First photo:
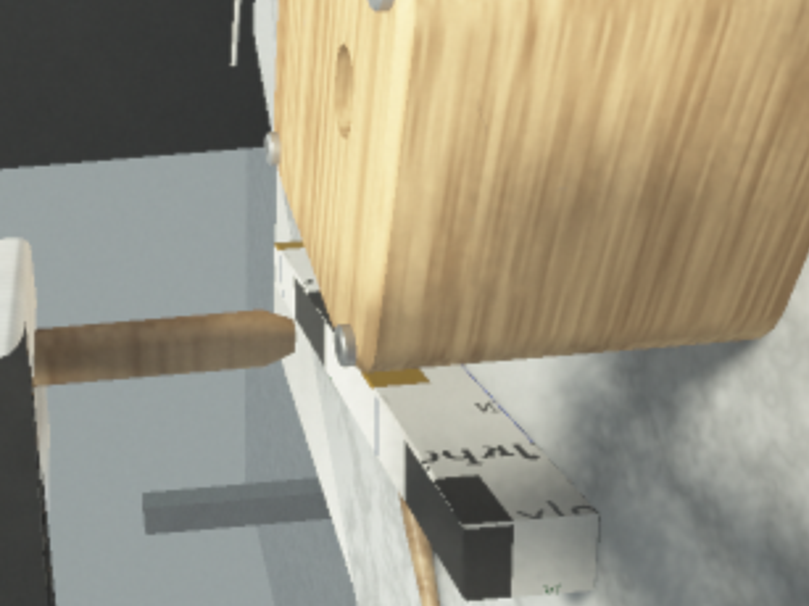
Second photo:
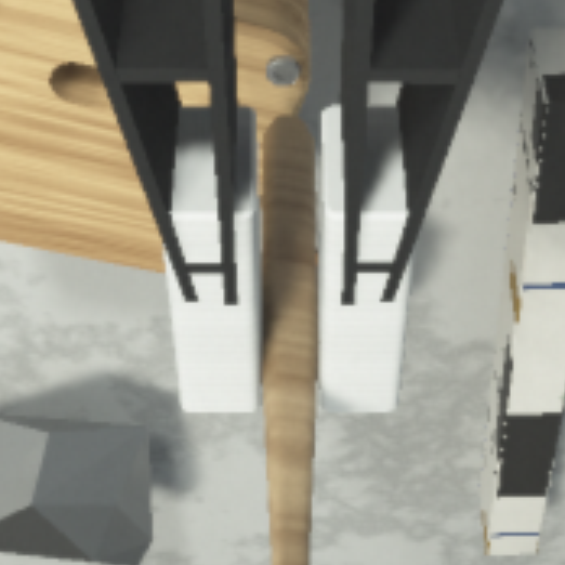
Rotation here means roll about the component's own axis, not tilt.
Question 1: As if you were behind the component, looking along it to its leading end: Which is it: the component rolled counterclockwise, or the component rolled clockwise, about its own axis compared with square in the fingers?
Clockwise

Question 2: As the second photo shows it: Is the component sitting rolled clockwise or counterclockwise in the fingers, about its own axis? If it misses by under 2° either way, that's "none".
Clockwise

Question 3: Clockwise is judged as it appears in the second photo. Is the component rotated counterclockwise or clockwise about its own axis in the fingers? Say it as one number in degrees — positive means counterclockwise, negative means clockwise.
-15

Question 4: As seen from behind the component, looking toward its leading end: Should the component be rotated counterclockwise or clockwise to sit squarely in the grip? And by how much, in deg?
Counterclockwise, 15°
